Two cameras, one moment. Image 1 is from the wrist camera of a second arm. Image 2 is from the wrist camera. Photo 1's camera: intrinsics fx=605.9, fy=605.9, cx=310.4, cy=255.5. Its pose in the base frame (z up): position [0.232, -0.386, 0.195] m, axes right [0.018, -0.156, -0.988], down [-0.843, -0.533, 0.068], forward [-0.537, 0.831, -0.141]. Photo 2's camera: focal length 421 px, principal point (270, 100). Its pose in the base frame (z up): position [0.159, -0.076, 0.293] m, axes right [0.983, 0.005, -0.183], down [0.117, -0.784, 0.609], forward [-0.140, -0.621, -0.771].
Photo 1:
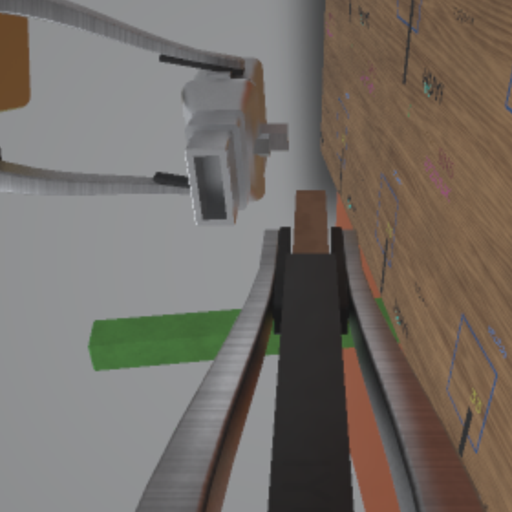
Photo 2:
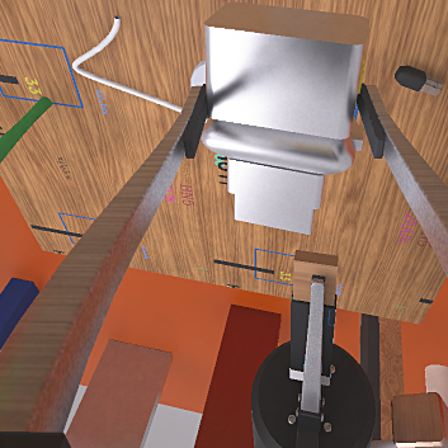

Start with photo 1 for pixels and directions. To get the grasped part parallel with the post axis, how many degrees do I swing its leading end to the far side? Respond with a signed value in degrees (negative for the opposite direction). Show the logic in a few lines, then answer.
Leading end at (210, 188)
50 mm back along its center line: (229, 131)
If it were straight, that would be at (228, 139)
The difference has a component of 7.8 px to the near side
At about 2.42 px/mm, that's 7.8 / 2.42 = 3.2 mm
Its rear end leans asin(3.2 / 50) = 4° that way, so its leading end points to the far side
=> -4
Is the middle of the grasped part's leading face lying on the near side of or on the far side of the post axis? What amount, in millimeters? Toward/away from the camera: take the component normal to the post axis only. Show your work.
Photo 1: leading end at (210, 188), post at (310, 233)
Photo 2: leading end at (275, 214), post at (316, 258)
Let g be the gap along the axis, d the offset away from photo 1's camera, and s the offset to the right in photo 1
s ≈ -28.8 mm
In photo 1 it looks 14.5 mm out along the axis: 0.46 g - 0.87 d - 0.2 s = 14.5
In photo 2 it looks 13.7 mm out along the axis: 0.65 g - 0.12 d + 0.75 s = 13.7
Solving: g = 58.1 mm, d = 20.7 mm
=> 20.7 mm to the far side
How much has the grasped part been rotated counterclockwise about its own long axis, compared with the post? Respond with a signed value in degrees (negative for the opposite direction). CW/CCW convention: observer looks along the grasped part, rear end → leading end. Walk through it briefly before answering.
Across its leading end, its midline runs from (190, 189) to (231, 188)
Matched to the post, that would run from (190, 188) to (231, 188)
So it's rolled about 2° clockwise
=> -2
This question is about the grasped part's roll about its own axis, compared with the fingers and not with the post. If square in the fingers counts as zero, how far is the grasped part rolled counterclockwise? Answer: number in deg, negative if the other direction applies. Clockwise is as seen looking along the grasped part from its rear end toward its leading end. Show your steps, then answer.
Across its leading end, its midline runs from (190, 189) to (231, 188)
Square in the fingers, that would run from (190, 185) to (231, 192)
So it's rolled about 12° clockwise
=> -12
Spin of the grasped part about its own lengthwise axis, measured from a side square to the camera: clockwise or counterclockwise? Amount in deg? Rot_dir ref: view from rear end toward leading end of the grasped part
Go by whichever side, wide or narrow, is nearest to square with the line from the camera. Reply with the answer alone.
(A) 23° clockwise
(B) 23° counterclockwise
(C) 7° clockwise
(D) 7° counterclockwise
A
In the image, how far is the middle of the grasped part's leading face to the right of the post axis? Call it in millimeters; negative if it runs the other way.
-28.8
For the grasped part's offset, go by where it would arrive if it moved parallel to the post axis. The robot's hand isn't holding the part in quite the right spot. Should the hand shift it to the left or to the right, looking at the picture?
It should shift it to the right.
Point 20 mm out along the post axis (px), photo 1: (310, 198)
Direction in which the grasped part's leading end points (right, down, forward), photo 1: [-0.01, 0.55, -0.84]
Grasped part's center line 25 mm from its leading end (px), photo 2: (279, 160)
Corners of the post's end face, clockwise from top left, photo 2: (295, 249), (338, 255), (337, 266), (293, 260)
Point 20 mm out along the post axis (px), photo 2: (317, 228)
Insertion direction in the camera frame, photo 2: [0.02, 0.87, 0.48]
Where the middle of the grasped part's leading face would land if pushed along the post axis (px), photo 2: (277, 313)
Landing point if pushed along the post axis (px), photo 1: (176, 283)
